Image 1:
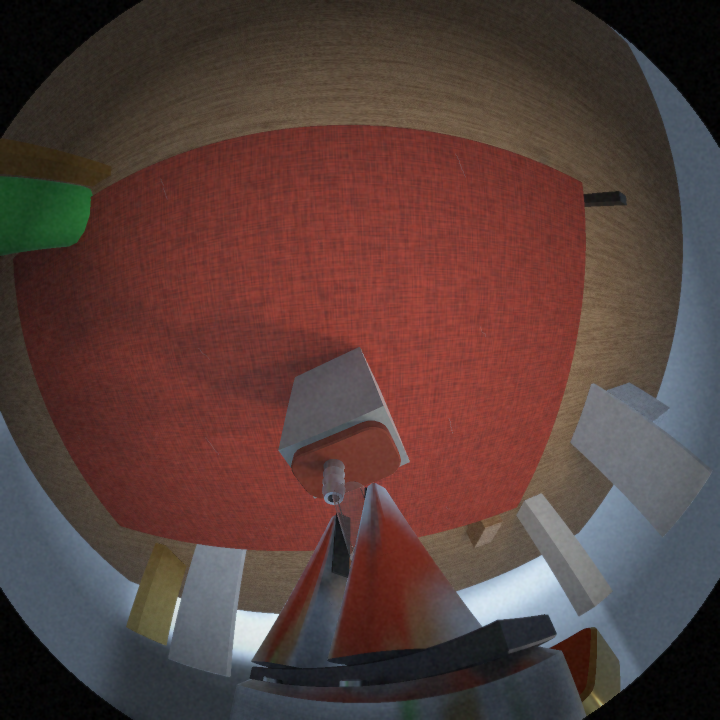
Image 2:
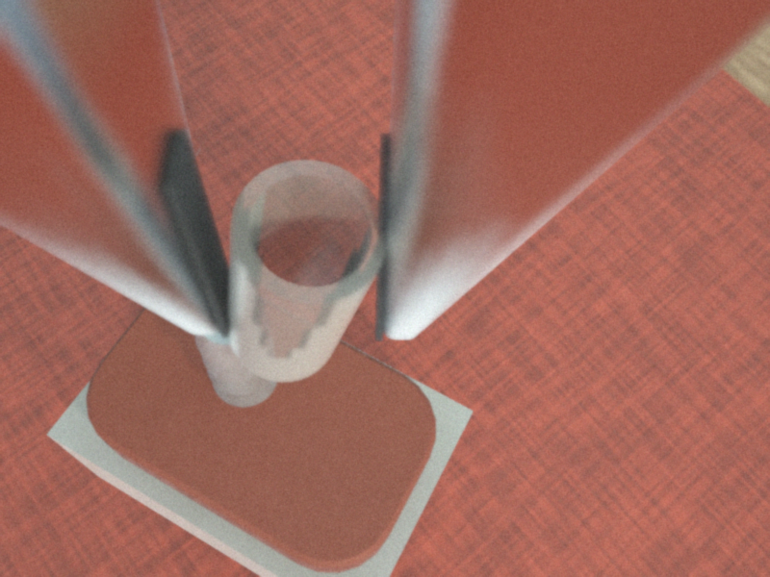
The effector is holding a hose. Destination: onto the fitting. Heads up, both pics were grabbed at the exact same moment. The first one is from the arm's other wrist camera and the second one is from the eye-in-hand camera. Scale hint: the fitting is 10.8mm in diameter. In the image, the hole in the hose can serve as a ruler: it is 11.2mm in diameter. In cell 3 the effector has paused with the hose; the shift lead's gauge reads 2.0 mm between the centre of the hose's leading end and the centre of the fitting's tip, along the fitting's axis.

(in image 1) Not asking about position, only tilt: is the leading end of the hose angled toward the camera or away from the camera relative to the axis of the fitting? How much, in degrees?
Away, 2.0 degrees

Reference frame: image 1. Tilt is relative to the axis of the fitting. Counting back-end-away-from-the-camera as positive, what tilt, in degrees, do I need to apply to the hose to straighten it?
2.0 degrees

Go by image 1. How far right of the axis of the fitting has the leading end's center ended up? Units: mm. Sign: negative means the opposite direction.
6.6

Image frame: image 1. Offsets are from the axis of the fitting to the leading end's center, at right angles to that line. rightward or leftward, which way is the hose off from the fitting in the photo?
rightward

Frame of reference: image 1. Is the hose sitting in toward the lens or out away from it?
in

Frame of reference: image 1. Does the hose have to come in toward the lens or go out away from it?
out
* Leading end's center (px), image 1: [348, 493]
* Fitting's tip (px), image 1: [333, 498]
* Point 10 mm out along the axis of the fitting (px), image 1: [333, 515]
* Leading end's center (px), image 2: [283, 329]
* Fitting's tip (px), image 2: [228, 316]
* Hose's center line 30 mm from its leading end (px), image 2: [308, 240]
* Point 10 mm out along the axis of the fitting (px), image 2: [219, 282]
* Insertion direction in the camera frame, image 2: [-0.07, 0.46, 0.89]
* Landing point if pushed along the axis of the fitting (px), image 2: [284, 335]
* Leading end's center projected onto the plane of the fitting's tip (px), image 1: [348, 490]

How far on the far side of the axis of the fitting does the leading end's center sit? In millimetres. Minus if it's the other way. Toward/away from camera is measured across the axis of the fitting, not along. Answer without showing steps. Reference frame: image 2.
-4.5

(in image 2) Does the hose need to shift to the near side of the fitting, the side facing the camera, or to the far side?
far
